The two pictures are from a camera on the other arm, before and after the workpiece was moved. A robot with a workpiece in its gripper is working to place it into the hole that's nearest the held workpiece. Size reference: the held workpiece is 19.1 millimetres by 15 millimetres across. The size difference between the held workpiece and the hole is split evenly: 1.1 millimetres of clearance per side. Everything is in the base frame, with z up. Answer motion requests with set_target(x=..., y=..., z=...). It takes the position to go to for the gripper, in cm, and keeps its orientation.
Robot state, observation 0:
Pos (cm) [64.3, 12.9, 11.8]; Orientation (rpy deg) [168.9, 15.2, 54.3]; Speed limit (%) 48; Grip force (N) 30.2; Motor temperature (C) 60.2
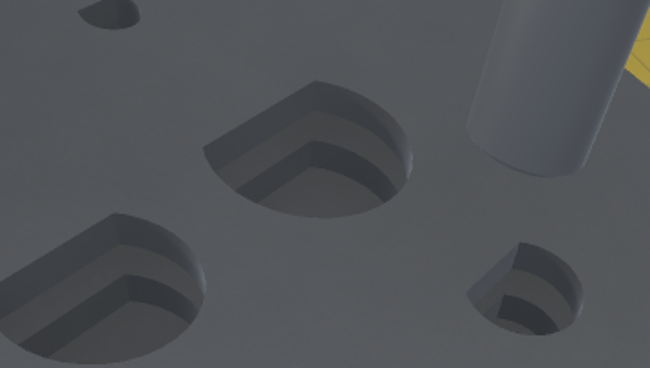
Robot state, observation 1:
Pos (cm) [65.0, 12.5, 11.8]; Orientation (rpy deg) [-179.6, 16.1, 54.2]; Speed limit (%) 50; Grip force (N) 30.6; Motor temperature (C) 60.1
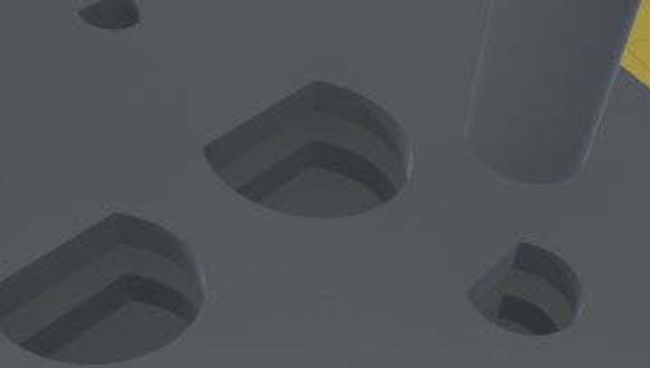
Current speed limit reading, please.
50%

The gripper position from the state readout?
[65.0, 12.5, 11.8]

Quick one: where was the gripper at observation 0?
[64.3, 12.9, 11.8]
